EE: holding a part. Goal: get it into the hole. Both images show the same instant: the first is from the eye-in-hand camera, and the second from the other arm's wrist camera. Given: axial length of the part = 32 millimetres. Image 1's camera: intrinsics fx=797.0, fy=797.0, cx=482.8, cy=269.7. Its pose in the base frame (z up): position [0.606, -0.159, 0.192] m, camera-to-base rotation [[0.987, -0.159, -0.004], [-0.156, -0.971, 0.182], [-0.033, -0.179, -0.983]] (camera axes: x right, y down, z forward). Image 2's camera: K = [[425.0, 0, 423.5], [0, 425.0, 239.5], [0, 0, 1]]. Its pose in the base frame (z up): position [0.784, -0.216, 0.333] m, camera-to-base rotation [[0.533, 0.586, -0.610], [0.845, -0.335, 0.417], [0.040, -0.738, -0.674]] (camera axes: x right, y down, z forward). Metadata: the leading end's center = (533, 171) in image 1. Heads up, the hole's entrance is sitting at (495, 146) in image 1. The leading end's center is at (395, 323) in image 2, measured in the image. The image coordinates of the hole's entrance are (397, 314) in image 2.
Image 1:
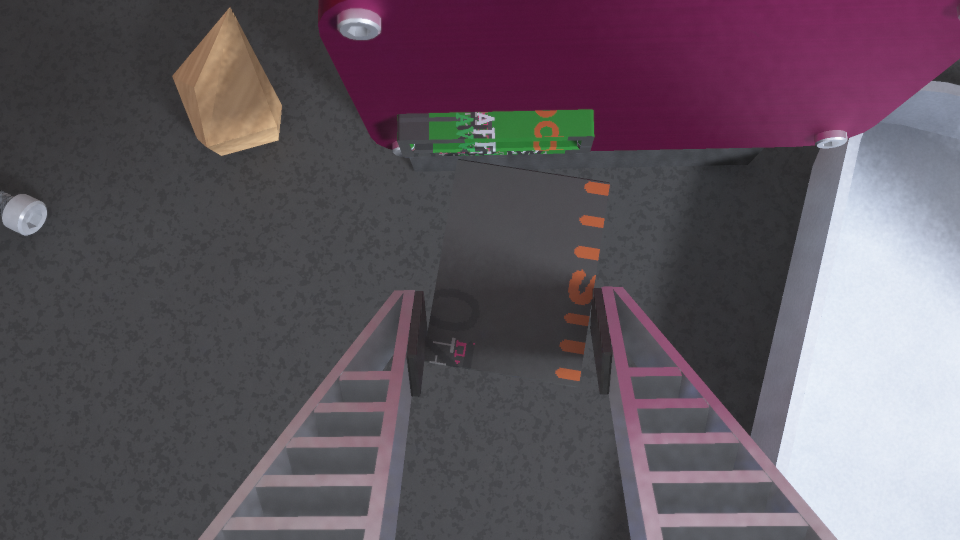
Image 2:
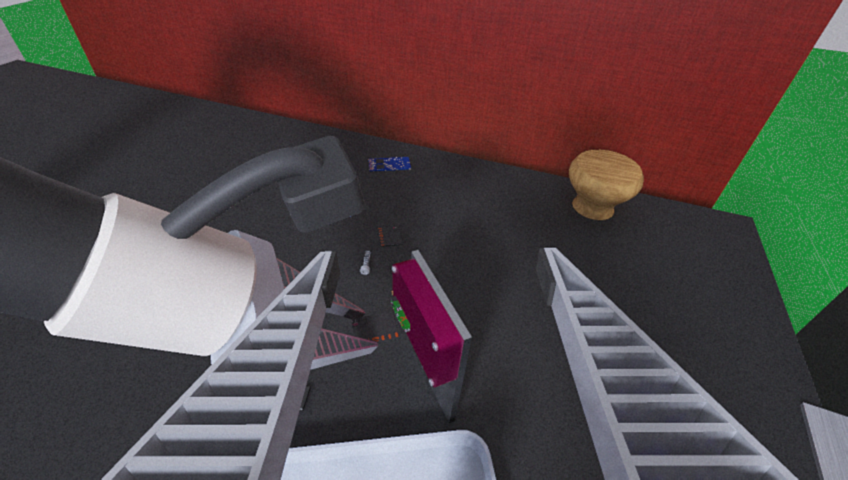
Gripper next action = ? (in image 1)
Swing the part's rear end 10 degrees right and 4 degrees towards the camera, pivoting on its leading end. Shift the part 5.8 mm left and 2.6 mm towards the camera. Then push it straight in.
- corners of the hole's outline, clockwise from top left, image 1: (412, 144), (579, 141), (577, 148), (415, 152)
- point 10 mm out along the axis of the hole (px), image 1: (496, 209)
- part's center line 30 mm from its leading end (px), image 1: (502, 361)
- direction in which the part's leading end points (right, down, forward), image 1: [0.17, -0.98, 0.10]
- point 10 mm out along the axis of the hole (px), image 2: (384, 318)
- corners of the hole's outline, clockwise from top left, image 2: (391, 300), (403, 326), (403, 329), (391, 303)
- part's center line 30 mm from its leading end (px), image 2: (355, 332)
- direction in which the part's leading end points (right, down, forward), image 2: [0.97, -0.18, 0.15]
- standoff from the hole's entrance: 3.3 mm
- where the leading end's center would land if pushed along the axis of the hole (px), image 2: (400, 322)
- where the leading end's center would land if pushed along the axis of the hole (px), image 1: (532, 151)
